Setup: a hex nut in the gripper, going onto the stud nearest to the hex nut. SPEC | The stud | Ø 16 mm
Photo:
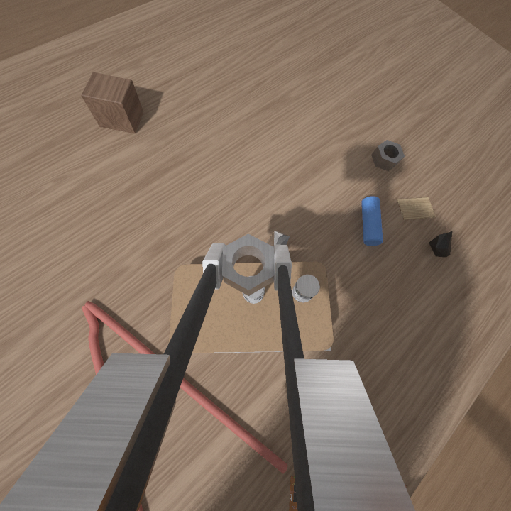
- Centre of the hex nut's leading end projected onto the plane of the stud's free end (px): (250, 282)
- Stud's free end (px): (252, 286)
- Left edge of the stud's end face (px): (241, 286)
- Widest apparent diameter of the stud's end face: 22 px
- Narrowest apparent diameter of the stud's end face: 21 px
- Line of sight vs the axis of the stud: 11.4 deg
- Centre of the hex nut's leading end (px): (248, 269)
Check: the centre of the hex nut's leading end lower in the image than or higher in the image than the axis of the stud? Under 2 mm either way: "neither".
Higher
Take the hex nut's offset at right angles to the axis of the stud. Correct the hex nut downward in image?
Yes
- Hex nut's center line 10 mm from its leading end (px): (248, 263)
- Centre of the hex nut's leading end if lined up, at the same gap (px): (250, 274)
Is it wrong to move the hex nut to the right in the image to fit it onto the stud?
No
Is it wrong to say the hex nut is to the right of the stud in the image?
Yes
